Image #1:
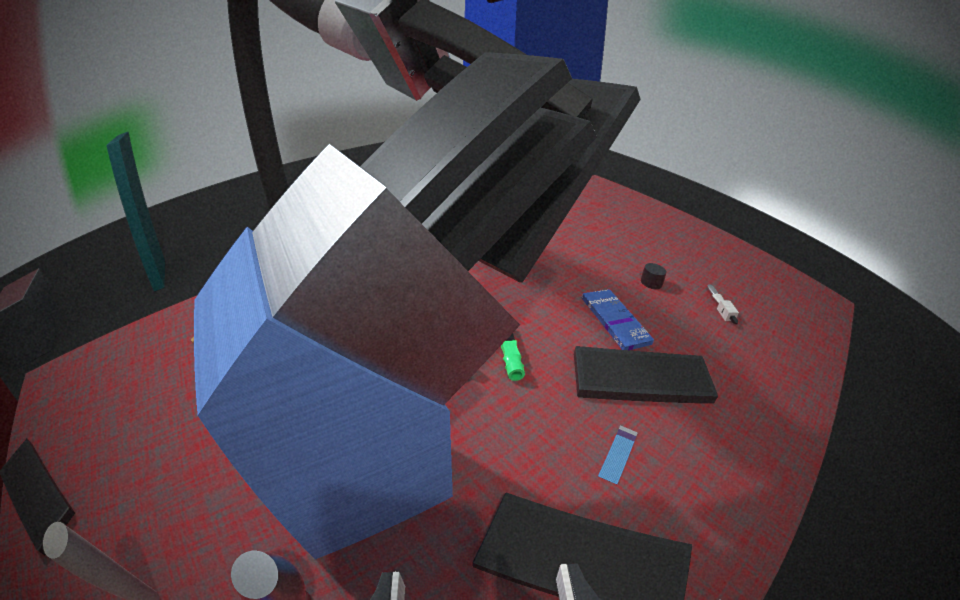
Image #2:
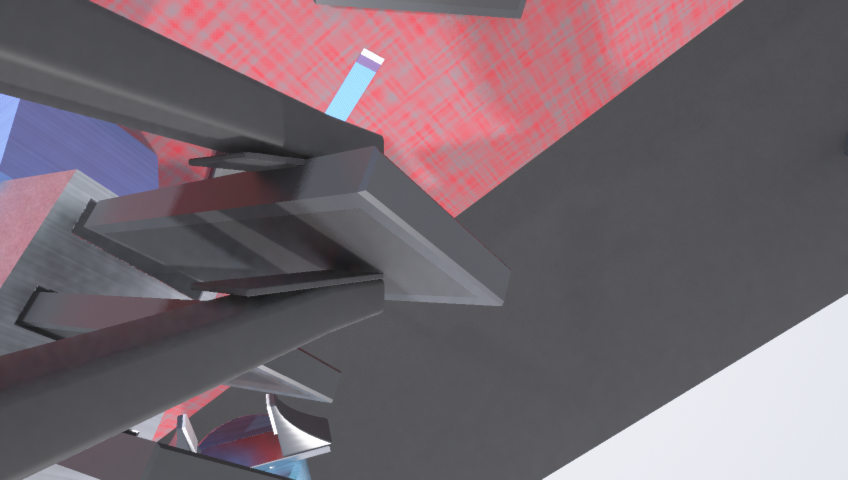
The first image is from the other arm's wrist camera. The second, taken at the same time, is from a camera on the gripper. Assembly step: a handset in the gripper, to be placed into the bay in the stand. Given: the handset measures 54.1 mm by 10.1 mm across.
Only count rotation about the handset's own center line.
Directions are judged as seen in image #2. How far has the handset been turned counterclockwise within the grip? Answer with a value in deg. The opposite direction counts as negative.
-29
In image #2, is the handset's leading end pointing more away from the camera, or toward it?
away
